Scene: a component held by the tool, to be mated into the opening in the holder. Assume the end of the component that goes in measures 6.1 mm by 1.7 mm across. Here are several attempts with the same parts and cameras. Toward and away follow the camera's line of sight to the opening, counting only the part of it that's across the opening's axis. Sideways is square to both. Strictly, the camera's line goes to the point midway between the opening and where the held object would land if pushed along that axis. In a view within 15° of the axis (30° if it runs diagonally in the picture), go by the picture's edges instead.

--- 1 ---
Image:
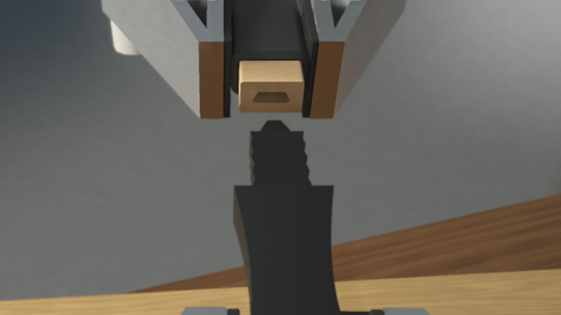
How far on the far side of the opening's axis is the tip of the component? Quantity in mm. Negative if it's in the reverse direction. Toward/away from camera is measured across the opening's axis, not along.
0
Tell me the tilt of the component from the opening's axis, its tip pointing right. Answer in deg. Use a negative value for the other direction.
0
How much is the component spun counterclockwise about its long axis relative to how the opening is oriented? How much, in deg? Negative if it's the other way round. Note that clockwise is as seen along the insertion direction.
0
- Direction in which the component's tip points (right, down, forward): [0.01, -0.68, 0.73]
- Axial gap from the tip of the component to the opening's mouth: 7 mm

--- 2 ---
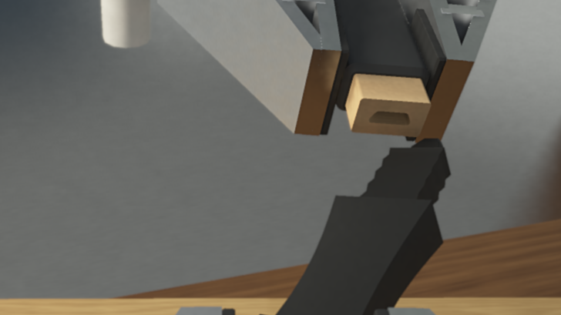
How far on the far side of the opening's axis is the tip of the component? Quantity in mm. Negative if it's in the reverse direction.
7
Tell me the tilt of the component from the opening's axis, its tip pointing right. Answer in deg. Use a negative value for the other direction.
29
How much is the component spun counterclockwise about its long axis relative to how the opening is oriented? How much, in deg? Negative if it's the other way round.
30
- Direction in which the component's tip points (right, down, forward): [0.53, -0.61, 0.60]
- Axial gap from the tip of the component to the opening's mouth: 1 mm

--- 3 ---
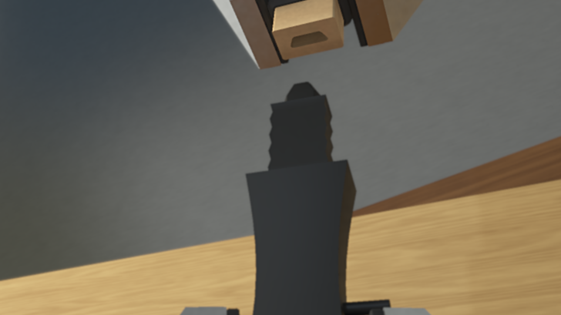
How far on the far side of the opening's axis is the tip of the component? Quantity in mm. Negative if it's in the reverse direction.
-2
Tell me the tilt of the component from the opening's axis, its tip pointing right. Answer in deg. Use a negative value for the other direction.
-3
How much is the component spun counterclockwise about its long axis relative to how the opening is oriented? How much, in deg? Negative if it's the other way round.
-3
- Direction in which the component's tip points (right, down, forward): [0.09, -0.80, 0.59]
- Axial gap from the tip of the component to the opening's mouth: 14 mm

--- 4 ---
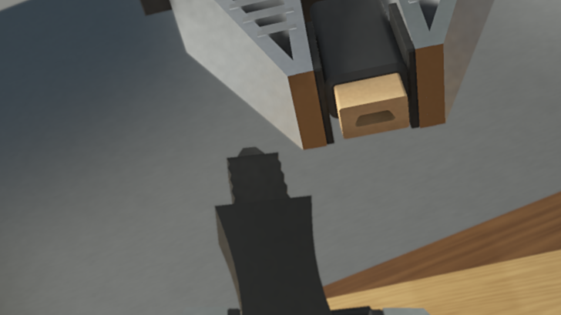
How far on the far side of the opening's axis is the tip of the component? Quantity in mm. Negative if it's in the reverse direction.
2
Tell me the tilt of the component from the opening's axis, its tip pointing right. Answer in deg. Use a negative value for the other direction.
-6
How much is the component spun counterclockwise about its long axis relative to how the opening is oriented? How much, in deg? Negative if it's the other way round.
-10
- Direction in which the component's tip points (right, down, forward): [-0.06, -0.59, 0.81]
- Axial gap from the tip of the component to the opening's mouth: 0 mm

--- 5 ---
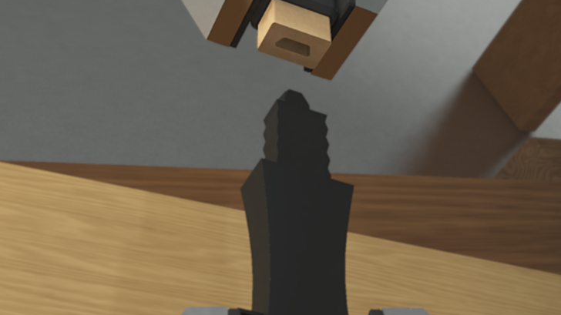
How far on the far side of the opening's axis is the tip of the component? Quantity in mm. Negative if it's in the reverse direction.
0
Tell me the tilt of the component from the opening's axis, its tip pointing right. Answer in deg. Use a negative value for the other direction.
0
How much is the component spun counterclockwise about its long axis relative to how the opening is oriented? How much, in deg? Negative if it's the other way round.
0
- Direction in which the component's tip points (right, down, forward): [0.07, -0.78, 0.62]
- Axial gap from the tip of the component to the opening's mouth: 11 mm

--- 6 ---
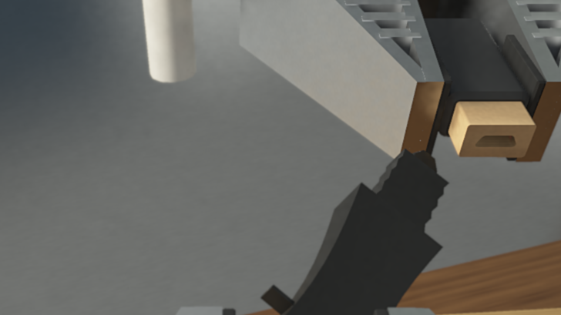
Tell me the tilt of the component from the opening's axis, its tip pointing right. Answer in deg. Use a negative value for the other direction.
26
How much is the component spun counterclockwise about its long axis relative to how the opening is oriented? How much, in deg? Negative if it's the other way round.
-25
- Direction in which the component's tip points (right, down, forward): [0.53, -0.55, 0.64]
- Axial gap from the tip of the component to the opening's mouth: 3 mm

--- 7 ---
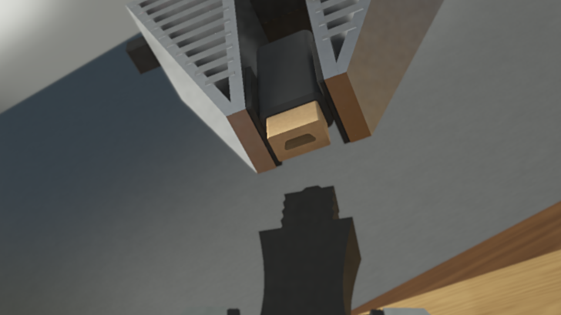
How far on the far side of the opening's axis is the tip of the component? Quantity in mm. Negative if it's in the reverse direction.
-2
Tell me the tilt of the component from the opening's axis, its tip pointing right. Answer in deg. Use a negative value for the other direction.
5
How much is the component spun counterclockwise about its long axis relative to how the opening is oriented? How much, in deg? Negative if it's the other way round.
-9
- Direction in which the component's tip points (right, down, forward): [0.16, -0.44, 0.88]
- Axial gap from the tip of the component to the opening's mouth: 17 mm
